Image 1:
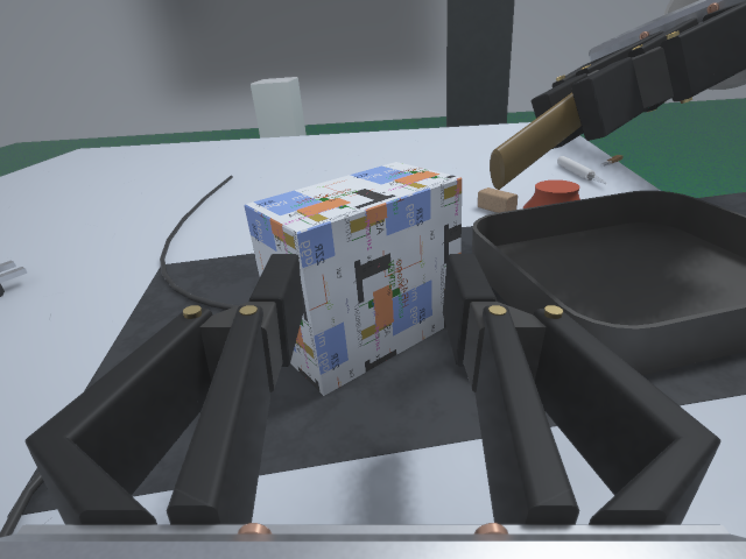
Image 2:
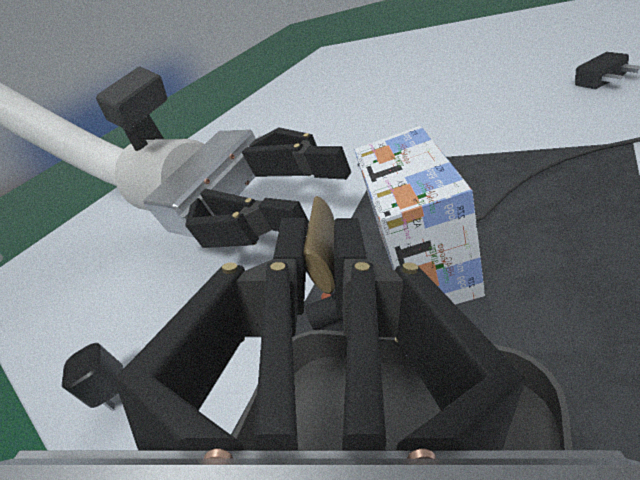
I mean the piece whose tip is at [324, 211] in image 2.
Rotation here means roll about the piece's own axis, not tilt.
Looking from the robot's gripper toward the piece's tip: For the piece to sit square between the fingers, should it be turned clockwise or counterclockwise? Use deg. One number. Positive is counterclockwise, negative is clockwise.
-28
